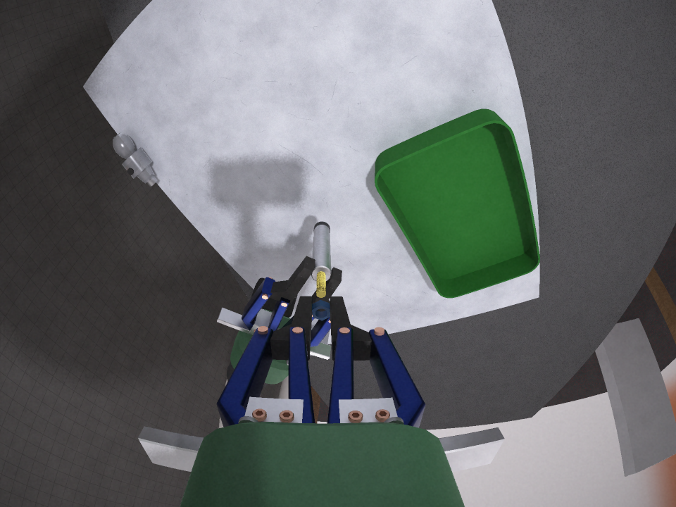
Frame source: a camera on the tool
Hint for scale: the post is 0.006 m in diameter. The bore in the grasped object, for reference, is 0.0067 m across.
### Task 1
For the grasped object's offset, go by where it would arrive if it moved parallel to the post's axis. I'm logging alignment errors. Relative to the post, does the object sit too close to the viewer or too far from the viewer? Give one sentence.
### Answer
It sits too close to the viewer.
